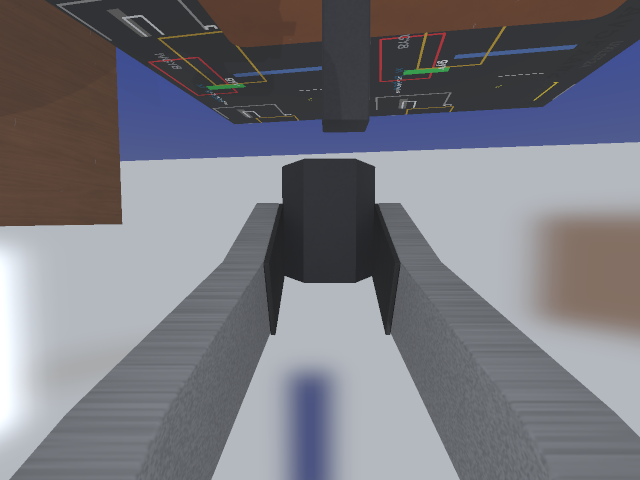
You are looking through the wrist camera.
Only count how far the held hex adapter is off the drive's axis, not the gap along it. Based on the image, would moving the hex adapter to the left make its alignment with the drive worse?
Yes
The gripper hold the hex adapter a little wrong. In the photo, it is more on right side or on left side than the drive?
Left side
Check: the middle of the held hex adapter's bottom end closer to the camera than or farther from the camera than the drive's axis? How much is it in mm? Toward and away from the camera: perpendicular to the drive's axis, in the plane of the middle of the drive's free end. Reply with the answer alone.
1 mm closer
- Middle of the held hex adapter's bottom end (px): x=328, y=165
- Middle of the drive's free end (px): x=344, y=126
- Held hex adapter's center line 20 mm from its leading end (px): x=328, y=236
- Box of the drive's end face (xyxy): [321, 119, 370, 132]
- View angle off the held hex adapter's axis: 81°
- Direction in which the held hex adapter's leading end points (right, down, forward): [0.00, -1.00, -0.06]
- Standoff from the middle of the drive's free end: 11 mm
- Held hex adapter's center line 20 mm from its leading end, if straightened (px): x=328, y=236
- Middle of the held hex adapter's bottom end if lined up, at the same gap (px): x=344, y=166
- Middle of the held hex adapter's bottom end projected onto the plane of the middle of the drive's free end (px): x=328, y=125
